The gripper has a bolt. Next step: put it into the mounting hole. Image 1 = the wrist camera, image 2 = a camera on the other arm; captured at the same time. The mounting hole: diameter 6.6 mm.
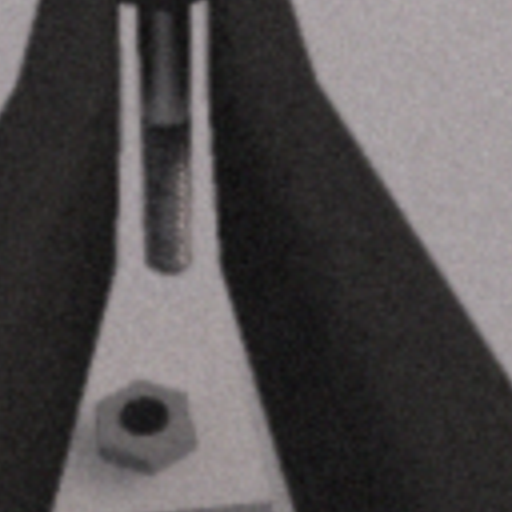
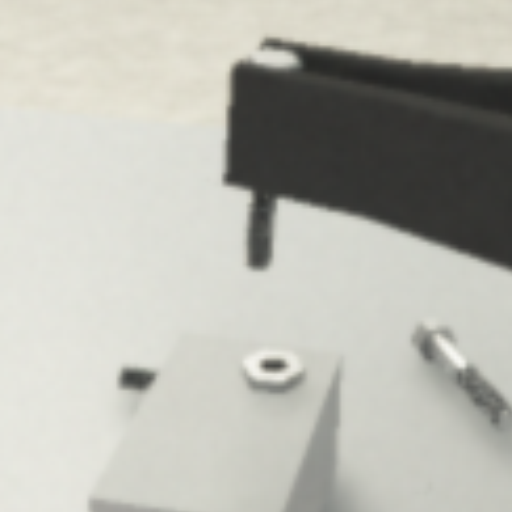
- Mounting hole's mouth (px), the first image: (144,416)
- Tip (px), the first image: (168,260)
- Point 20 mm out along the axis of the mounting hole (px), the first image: (133,293)
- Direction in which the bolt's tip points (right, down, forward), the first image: [0.07, 0.82, 0.57]
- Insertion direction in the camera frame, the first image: [0.10, 0.85, 0.51]
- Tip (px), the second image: (257,264)
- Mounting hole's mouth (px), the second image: (273,365)
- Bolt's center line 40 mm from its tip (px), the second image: (272,73)
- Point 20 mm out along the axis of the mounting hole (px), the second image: (274,280)
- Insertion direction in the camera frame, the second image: [0.01, 0.82, 0.57]
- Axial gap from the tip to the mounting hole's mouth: 20.5 mm
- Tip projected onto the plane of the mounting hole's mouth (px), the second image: (257,351)
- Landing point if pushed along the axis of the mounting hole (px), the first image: (176,385)

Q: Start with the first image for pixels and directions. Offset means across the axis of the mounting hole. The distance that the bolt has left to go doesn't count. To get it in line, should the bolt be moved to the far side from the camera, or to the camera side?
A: To the camera side, 5.0 mm.

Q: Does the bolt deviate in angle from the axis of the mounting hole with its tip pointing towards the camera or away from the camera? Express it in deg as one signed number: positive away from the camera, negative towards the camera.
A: 3.4

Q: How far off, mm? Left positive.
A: -4.4 mm

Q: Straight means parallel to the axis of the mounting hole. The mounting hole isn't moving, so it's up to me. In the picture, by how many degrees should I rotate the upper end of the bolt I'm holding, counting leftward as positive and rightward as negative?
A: 1.9°

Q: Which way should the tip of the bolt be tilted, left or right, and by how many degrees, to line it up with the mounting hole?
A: Right, 1.9 degrees
